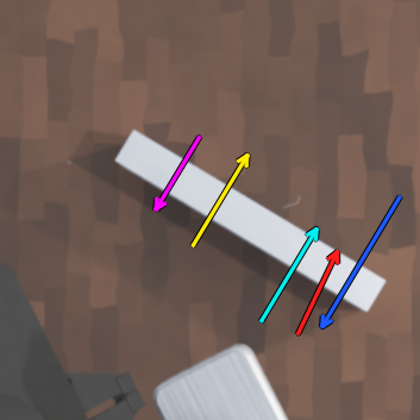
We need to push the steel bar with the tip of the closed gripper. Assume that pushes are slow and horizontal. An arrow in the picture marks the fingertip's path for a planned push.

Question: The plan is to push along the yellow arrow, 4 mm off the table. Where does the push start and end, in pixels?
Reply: From [193, 245] to [247, 155]

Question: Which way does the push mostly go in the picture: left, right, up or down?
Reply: up

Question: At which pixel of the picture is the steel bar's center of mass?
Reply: [251, 222]

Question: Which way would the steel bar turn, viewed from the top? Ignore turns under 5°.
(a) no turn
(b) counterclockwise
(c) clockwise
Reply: c
